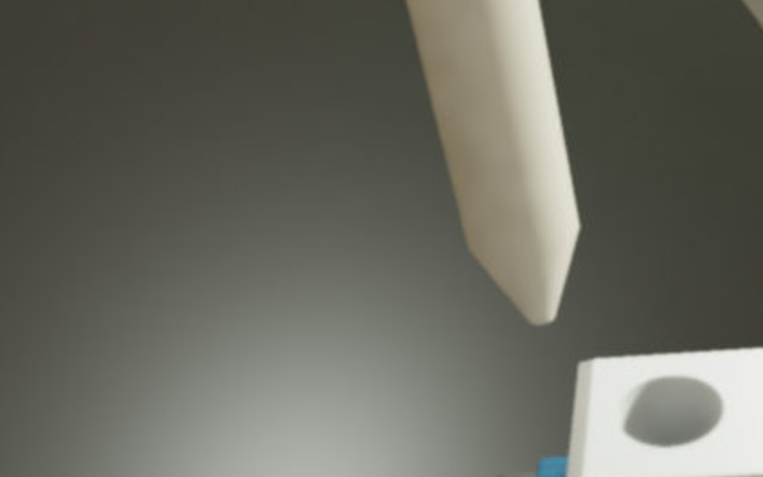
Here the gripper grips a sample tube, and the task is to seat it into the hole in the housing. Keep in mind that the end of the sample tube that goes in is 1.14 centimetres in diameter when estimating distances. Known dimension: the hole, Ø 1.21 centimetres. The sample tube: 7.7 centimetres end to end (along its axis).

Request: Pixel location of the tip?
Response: (541, 317)

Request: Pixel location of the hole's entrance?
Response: (670, 410)

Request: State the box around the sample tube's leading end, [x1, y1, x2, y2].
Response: [528, 310, 554, 324]

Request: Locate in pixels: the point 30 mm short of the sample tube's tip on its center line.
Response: (482, 45)

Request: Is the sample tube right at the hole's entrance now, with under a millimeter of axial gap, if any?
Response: no

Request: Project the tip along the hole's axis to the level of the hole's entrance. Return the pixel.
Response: (556, 395)

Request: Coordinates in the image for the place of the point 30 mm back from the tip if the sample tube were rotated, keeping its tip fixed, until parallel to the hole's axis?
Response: (490, 54)

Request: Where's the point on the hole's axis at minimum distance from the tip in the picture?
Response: (662, 330)

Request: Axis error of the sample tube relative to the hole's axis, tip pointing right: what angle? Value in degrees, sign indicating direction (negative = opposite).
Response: 1

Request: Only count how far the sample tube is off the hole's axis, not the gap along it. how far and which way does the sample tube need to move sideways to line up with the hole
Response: 12.4 mm right

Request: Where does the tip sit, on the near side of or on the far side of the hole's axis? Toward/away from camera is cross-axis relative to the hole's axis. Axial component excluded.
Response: far side

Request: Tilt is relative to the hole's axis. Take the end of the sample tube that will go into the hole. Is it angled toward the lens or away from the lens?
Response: Toward the lens

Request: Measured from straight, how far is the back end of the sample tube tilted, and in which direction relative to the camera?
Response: 5°, away from the camera
